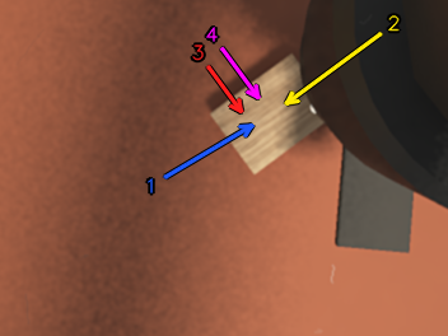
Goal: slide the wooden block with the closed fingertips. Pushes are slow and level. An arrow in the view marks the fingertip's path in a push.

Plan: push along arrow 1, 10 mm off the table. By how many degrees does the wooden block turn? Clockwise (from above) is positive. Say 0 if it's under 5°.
0
